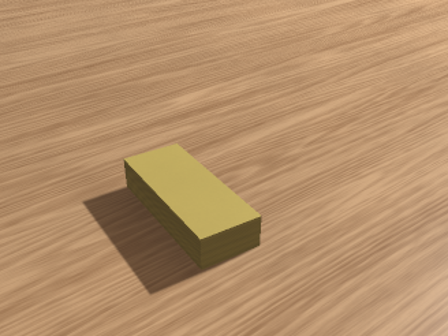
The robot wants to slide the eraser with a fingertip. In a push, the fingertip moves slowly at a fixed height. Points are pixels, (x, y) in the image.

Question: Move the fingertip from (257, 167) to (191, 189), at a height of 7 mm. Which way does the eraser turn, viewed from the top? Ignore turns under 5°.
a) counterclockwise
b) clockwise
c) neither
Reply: a
